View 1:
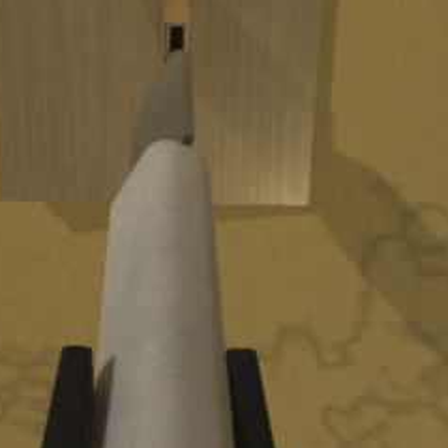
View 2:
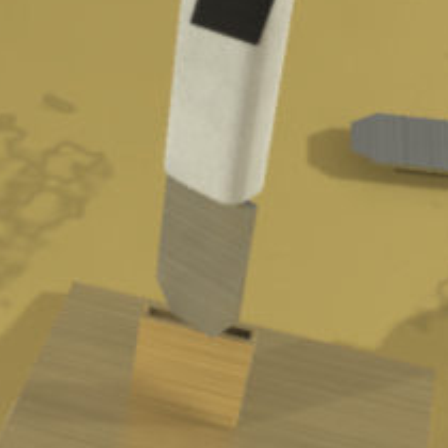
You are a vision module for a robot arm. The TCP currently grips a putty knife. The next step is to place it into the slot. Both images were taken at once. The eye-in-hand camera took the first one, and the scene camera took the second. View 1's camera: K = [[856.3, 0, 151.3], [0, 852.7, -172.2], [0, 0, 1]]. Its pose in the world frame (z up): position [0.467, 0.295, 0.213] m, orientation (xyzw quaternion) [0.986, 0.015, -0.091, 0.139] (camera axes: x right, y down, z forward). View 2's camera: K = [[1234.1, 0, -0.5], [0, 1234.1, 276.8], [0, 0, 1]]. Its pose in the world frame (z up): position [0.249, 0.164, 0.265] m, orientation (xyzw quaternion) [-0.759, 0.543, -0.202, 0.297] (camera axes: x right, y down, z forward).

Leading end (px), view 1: (160, 74)
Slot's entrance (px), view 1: (176, 73)
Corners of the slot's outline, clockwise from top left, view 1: (170, 25), (183, 26), (182, 119), (169, 118)
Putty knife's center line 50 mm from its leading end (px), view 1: (160, 223)
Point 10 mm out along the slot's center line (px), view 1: (176, 98)
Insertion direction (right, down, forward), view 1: [0.02, -0.28, 0.96]
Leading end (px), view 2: (193, 324)
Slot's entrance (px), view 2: (199, 322)
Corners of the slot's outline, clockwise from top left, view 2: (150, 306), (251, 331), (249, 339), (147, 314)
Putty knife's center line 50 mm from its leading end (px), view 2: (217, 142)
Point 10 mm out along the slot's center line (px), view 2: (205, 290)
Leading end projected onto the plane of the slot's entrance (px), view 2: (192, 331)
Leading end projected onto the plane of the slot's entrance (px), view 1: (160, 69)
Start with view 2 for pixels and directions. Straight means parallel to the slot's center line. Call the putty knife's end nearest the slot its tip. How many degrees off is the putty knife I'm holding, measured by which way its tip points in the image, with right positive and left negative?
2°
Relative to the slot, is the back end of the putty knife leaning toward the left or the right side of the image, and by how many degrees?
Toward the left side, 2 degrees
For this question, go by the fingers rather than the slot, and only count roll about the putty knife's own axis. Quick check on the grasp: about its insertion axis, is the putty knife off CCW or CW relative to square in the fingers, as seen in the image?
CW
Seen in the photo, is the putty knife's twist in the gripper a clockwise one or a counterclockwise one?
It's a clockwise twist.
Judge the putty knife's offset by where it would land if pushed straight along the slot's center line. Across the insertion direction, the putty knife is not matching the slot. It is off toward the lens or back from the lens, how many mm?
Toward the lens, 3.5 mm.
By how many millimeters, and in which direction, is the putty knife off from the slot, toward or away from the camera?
3.5 mm toward the camera
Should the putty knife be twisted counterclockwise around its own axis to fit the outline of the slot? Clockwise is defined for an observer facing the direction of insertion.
Yes
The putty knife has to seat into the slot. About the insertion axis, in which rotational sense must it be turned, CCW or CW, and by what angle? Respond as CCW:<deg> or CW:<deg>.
CCW:28
